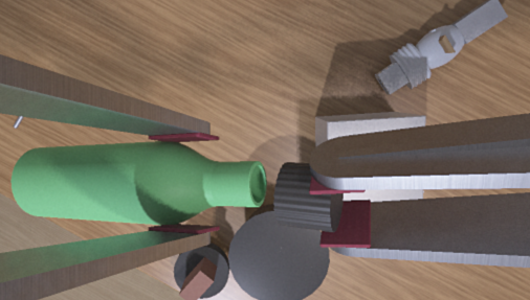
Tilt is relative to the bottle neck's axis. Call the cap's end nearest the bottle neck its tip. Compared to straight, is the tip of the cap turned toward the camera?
Yes

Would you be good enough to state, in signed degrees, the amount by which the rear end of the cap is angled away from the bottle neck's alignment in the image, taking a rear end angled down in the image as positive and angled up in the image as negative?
+4°

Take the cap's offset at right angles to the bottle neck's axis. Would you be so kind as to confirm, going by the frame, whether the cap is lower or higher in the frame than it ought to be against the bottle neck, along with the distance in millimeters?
Lower, 3.1 mm

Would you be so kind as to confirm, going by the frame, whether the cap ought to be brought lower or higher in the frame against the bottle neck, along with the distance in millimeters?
Higher, 3.1 mm

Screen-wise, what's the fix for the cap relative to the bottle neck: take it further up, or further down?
Take it further up on the screen.

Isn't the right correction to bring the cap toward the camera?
Yes

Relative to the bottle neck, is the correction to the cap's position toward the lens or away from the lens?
Toward the lens

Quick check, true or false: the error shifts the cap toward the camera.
False
